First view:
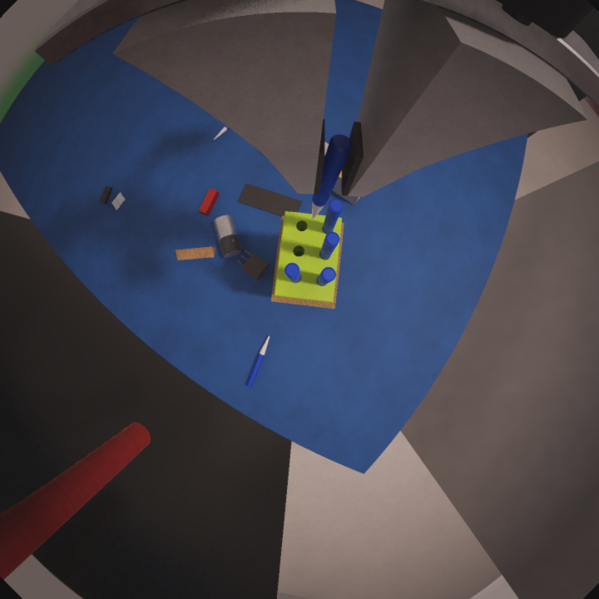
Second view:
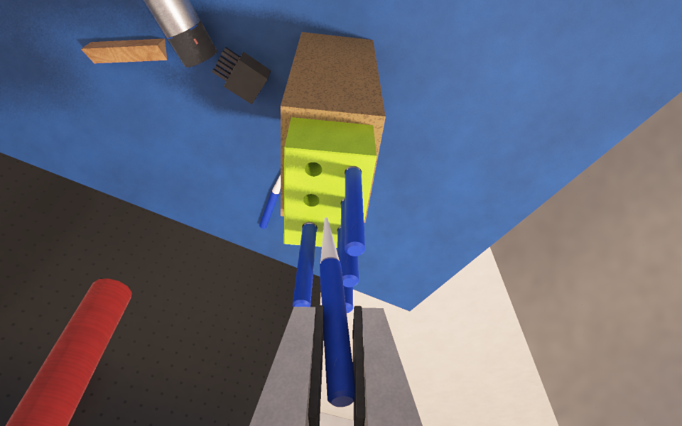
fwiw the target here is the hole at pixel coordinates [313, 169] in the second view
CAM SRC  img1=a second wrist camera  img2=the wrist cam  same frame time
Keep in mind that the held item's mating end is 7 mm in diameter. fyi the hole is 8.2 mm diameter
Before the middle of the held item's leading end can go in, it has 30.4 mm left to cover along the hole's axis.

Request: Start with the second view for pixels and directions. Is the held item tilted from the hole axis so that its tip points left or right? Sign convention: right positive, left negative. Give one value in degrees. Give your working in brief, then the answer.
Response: Tip at (326,218)
50 mm back along its center line: (334,318)
If it were straight, that would be at (319,324)
The difference has a component of 14.2 px right
At about 3.18 px/mm, that's 14.2 / 3.18 = 4.5 mm
Its back end leans asin(4.5 / 50) = 5° that way, so its tip points left
Final answer: -5

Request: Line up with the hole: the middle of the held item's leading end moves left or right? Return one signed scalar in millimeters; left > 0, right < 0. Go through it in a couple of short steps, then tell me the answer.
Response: Tip at (326,218), hole at (313,169)
Gap along the axis ≈ 30.4 mm
Pushed straight in, it lands at (328,175)
Its miss has a component of 15.7 px right
Scale that way ≈ 2.14 px/mm
Offset = 15.7 / 2.14 = 7.3 mm
Final answer: 7.3

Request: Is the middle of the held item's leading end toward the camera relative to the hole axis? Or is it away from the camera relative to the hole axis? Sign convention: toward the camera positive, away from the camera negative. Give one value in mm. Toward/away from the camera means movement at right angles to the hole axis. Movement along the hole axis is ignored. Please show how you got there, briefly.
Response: The second view: tip at (326,218), hole at (313,169)
The first view: tip at (312,218), hole at (301,225)
Let g be the gap along the axis, d the offset away from the second view's camera, and s the offset to the right in the second view
s ≈ 7.4 mm
In the second view it looks 19.5 mm out along the axis: 0.57 g + 0.82 d - 0.03 s = 19.5
In the first view it looks 4.5 mm out along the axis: 0.27 g - 0.95 d - 0.15 s = 4.5
Solving: g = 30.6 mm, d = 2.8 mm
Final answer: -2.8

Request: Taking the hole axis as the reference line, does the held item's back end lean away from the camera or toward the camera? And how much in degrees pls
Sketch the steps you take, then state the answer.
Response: Tip at (326,218)
50 mm back along its center line: (334,318)
If it were straight, that would be at (319,324)
The difference has a component of 5.7 px toward the camera
At about 1.82 px/mm, that's 5.7 / 1.82 = 3.1 mm
Its back end leans asin(3.1 / 50) = 4° that way, so its tip points away from the camera
Final answer: toward, 4 degrees
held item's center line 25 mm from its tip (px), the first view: (319,201)
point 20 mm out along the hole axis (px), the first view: (301,217)
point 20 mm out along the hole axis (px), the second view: (310,196)
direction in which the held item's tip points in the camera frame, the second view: [-0.09, -0.62, 0.78]
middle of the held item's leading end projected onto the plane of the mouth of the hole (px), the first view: (311,230)
